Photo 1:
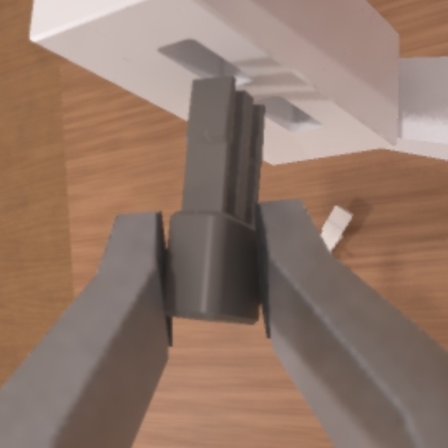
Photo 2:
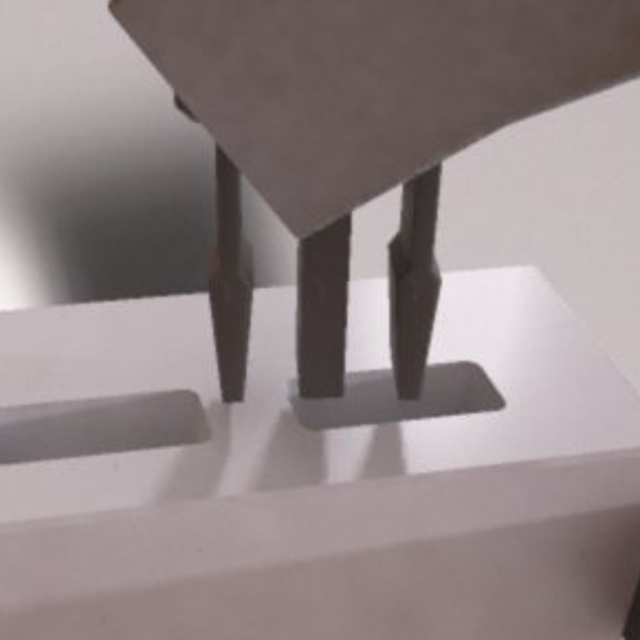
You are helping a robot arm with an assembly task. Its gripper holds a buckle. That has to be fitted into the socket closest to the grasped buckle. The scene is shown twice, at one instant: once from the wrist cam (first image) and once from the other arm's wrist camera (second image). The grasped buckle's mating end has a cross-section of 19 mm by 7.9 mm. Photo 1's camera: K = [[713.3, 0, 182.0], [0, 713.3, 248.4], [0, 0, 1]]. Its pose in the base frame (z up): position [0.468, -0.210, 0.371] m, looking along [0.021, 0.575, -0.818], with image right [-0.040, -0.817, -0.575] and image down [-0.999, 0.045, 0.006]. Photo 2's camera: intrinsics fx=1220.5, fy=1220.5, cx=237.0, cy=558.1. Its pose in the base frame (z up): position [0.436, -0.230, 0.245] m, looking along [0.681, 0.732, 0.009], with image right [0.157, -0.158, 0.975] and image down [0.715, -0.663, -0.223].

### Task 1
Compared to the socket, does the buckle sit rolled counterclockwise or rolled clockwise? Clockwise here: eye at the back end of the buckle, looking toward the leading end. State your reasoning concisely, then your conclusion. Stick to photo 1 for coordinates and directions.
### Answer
Across its leading end, its midline runs from (211,95) to (250,92)
Matched to the socket, that would run from (213,97) to (248,90)
So it's rolled about 13° clockwise
=> clockwise
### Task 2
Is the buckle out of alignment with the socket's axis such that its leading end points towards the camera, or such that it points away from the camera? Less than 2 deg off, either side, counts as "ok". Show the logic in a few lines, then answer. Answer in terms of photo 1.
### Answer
Leading end at (230,93)
30 mm back along its center line: (217,252)
If it were straight, that would be at (220,251)
The difference has a component of 1.9 px away from the camera
At about 1.0 px/mm, that's 1.9 / 1.0 = 1.9 mm
Its back end leans asin(1.9 / 30) = 4° that way, so its leading end points towards the camera
=> towards
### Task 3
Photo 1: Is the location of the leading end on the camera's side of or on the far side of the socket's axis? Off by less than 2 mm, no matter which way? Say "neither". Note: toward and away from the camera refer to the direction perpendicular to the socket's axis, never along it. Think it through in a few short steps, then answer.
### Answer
Photo 1: leading end at (230,93), socket at (207,65)
Photo 2: leading end at (318,377), socket at (394,394)
Let g be the gap along the axis, d the offset away from photo 1's camera, and s the offset to the right in photo 1
s ≈ 4.6 mm
In photo 1 it looks 4.9 mm out along the axis: 0.91 g + 0.42 d - 0.01 s = 4.9
In photo 2 it looks -6.8 mm across the axis (right is positive): -0.97 d - 0.25 s = -6.8
Solving: g = 2.7 mm, d = 5.8 mm
=> far side
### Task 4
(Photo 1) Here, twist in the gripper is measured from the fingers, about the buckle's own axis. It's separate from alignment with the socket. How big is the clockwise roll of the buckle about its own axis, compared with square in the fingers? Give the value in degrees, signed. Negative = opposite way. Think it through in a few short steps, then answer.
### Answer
Across its leading end, its midline runs from (211,95) to (250,92)
Square in the fingers, that would run from (209,92) to (251,95)
So it's rolled about 23° counterclockwise
=> -23
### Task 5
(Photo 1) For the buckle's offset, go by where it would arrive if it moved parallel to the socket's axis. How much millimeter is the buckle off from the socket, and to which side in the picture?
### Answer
4.6 mm to the right
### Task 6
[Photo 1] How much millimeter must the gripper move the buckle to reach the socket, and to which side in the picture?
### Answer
4.6 mm to the left
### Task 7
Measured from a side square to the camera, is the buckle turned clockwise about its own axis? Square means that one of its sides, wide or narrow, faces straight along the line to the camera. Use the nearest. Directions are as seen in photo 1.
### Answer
no
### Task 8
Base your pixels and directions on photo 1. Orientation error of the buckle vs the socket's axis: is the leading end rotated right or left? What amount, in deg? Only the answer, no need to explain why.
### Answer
right, 1 deg
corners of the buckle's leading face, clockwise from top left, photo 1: (191,79), (232,75), (265,107), (228,109)
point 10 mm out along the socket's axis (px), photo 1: (203,118)
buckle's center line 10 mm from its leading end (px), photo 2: (322,273)
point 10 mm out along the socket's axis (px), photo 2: (408,296)
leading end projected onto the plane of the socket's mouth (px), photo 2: (316,403)
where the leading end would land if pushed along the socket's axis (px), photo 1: (231,80)
